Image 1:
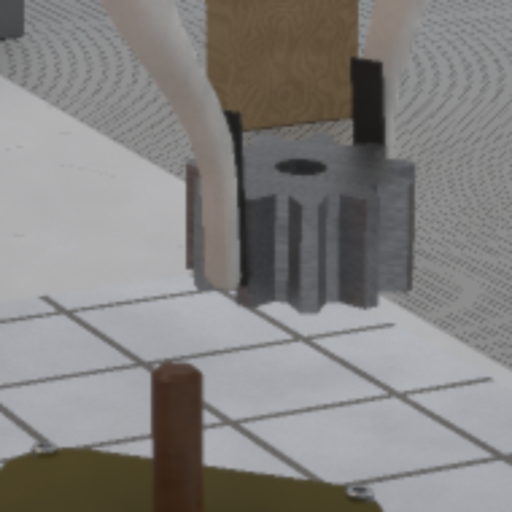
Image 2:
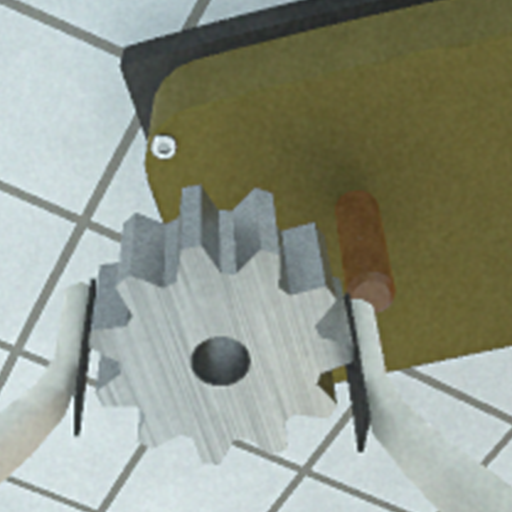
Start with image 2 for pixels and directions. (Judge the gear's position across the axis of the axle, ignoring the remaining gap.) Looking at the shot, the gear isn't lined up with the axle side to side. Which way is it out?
Left
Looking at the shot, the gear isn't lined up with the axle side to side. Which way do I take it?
Right
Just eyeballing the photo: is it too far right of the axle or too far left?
It's too far left.
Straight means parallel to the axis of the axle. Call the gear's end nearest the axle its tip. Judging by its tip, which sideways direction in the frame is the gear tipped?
Left
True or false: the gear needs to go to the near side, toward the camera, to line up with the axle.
False
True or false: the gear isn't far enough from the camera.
True
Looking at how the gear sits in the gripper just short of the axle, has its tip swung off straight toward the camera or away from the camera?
Its tip has swung 2° away from the camera.
